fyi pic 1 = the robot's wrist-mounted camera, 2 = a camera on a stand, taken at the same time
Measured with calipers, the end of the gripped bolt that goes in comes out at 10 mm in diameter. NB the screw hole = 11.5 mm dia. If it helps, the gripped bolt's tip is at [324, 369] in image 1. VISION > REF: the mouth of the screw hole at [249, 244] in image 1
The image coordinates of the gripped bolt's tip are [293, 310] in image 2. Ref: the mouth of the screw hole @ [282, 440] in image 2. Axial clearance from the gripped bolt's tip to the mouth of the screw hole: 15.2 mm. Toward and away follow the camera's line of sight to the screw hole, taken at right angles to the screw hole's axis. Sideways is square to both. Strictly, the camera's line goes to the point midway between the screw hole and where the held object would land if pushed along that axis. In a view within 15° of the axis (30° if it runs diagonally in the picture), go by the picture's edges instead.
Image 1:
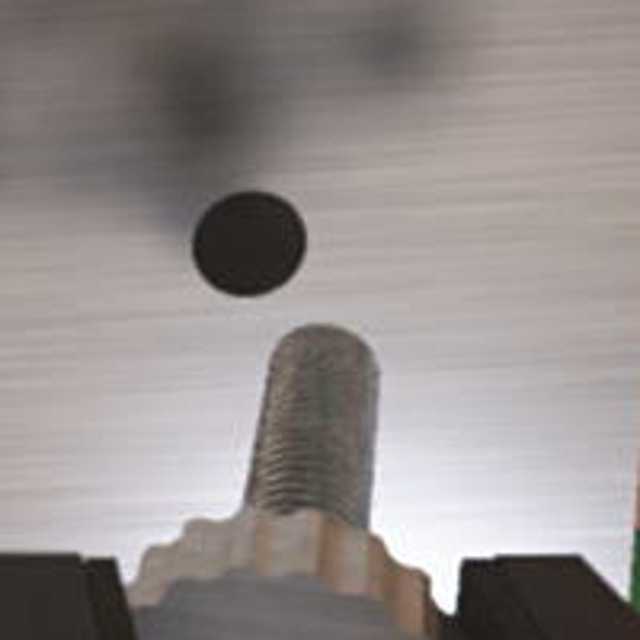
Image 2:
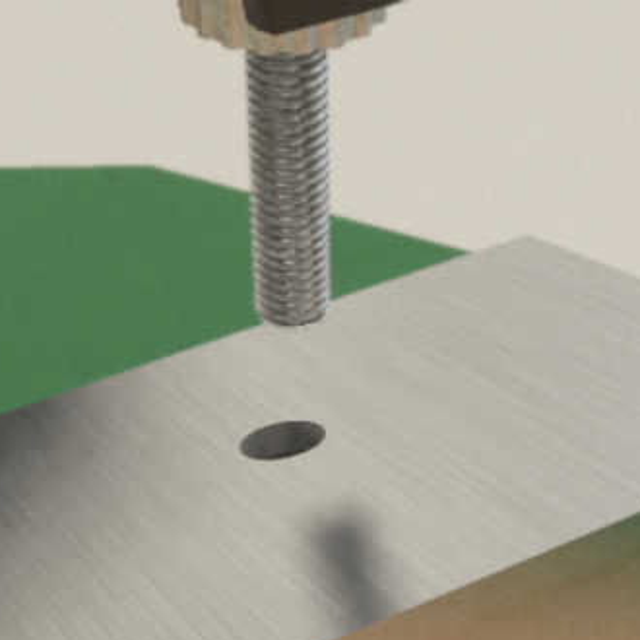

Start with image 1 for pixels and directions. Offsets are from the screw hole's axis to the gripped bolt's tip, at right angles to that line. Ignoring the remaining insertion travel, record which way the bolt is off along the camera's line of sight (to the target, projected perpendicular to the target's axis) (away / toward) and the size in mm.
Away, 7.2 mm

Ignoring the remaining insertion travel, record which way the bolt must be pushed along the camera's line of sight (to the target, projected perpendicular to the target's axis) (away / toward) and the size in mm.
Toward, 7.2 mm

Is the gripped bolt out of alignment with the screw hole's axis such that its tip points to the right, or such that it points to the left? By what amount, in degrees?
16° right
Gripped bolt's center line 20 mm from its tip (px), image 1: [309, 484]
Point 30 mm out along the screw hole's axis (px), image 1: [330, 383]
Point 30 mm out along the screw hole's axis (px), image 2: [237, 221]
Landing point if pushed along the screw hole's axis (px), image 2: [313, 416]
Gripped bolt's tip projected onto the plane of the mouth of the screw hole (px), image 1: [284, 301]

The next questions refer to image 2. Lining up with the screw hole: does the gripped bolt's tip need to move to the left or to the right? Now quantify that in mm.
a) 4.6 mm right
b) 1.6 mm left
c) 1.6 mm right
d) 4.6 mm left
d

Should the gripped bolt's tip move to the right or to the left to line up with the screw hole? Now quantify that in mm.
4.6 mm left
